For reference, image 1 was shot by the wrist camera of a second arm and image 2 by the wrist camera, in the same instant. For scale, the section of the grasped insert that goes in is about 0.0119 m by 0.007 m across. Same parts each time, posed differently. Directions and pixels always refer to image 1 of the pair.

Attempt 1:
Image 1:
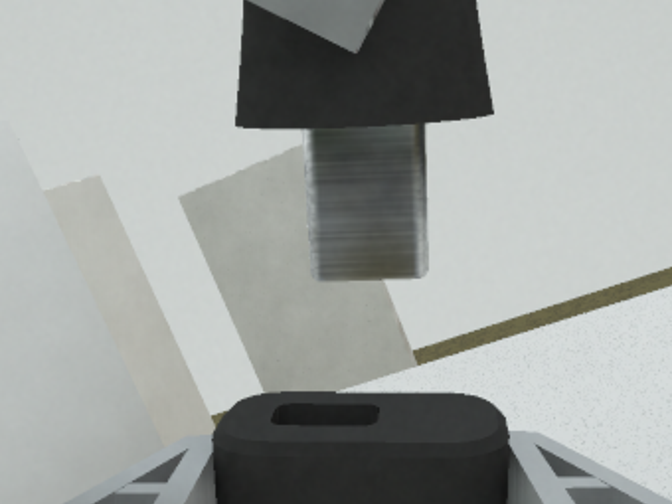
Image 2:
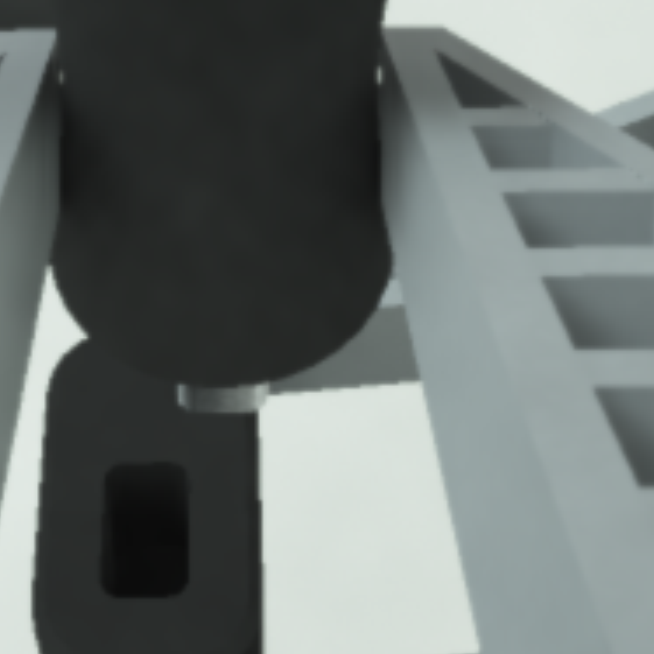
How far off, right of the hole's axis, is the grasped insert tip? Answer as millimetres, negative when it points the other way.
5.3

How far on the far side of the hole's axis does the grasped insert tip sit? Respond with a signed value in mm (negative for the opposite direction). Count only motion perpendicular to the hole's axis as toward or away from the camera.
-7.4

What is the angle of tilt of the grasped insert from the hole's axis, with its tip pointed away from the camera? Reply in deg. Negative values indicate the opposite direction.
0.6

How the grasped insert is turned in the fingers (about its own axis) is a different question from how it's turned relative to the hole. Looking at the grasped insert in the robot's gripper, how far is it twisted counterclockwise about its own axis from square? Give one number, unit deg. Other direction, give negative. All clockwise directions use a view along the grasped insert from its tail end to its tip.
0.0
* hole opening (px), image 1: (325, 414)
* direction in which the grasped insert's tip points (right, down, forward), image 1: [0.05, 0.95, 0.32]
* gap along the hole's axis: 17.9 mm

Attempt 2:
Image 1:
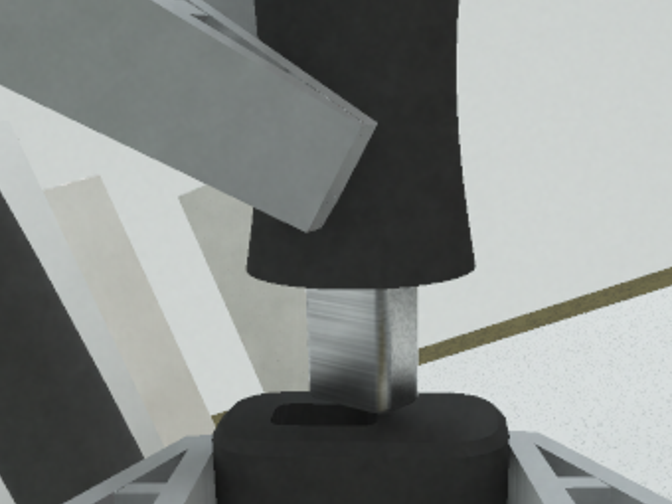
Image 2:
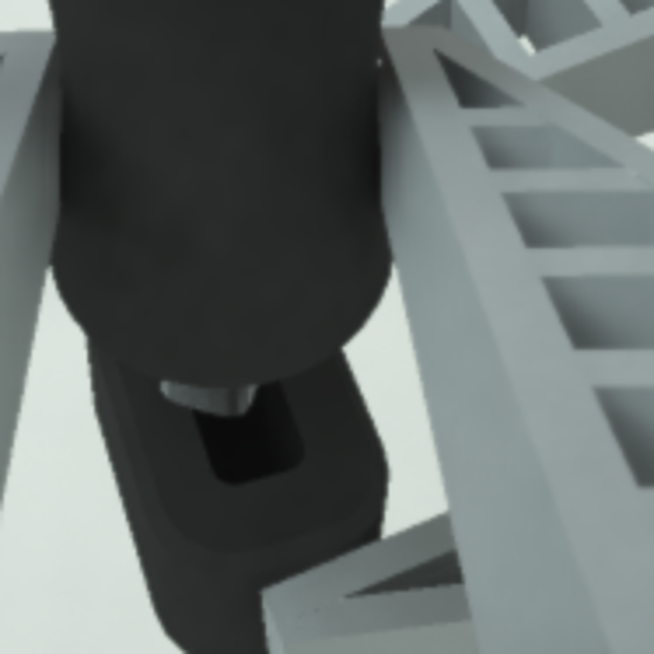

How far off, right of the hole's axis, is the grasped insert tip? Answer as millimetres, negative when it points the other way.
4.3

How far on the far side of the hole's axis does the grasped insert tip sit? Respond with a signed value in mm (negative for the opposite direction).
-0.3

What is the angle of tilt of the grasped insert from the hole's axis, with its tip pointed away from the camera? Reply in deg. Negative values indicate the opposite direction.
-0.1

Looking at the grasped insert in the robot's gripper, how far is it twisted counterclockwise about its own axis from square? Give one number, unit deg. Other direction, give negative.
-17.7
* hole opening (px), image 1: (325, 414)
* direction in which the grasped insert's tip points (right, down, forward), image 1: [0.02, 0.95, 0.31]
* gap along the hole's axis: 2.0 mm

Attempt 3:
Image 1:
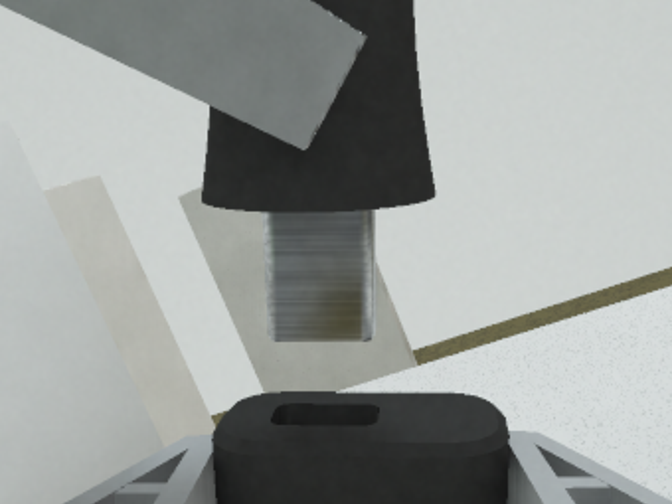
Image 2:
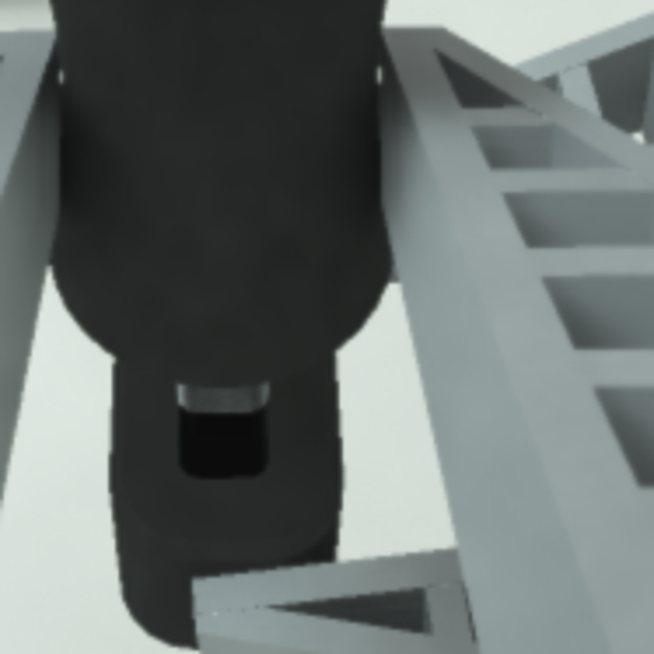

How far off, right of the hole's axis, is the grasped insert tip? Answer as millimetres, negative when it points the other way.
0.0

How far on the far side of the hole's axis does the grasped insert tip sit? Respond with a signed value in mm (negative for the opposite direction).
0.0

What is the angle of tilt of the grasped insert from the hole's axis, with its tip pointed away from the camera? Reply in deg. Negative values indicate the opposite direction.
0.0

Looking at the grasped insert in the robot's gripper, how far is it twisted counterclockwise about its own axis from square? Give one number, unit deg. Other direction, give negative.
0.0
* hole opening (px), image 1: (325, 414)
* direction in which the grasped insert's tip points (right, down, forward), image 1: [0.02, 0.95, 0.31]
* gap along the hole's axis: 9.6 mm

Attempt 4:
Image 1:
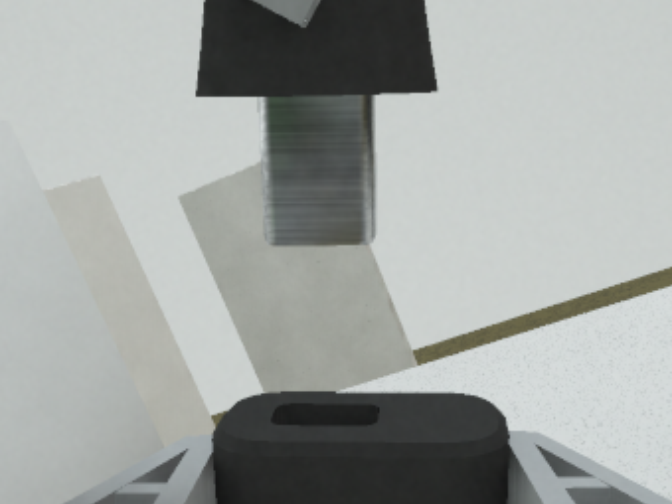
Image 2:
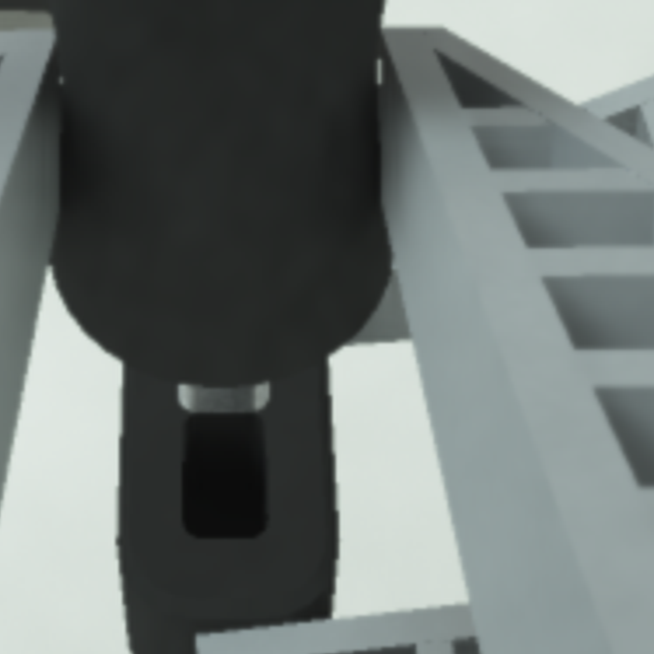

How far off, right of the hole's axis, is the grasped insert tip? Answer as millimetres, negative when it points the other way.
0.1

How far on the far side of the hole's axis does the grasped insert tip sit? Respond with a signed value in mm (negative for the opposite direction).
0.0

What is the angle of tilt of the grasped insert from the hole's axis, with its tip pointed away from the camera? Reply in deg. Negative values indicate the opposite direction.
-0.2

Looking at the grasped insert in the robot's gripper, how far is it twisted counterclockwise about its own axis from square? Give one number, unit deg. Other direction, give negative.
0.0
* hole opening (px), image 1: (325, 414)
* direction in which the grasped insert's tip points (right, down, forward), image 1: [0.02, 0.95, 0.31]
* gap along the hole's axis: 20.1 mm

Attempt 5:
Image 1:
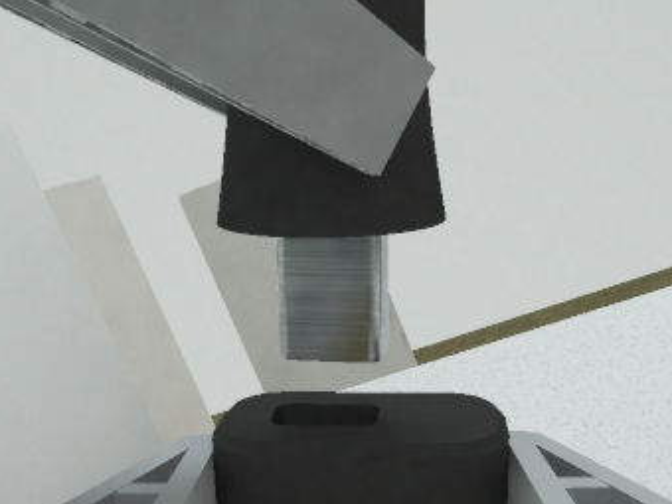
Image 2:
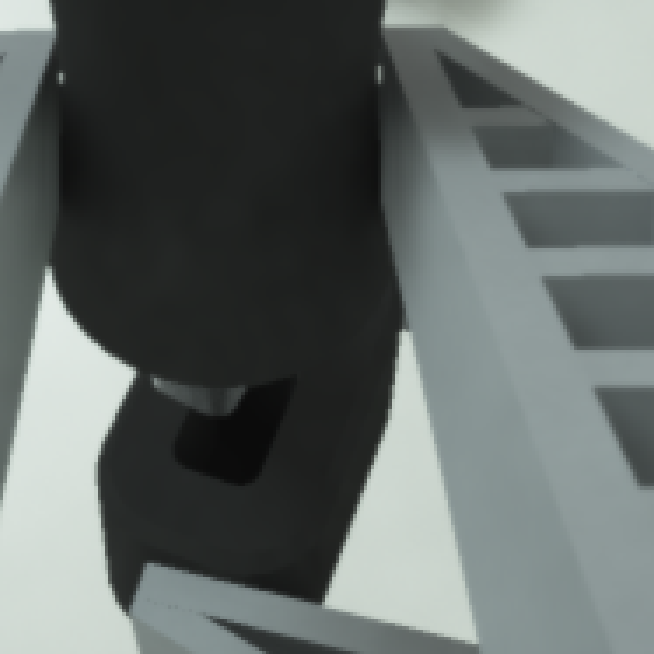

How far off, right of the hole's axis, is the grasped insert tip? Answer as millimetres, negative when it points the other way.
1.3

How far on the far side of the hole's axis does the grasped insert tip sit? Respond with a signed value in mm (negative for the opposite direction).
1.5

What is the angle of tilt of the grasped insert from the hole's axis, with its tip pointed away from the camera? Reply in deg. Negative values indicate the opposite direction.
0.0

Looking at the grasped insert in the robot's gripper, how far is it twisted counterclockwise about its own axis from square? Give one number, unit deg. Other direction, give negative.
-29.4
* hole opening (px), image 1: (325, 414)
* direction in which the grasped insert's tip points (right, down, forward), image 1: [0.02, 0.95, 0.31]
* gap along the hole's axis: 6.9 mm
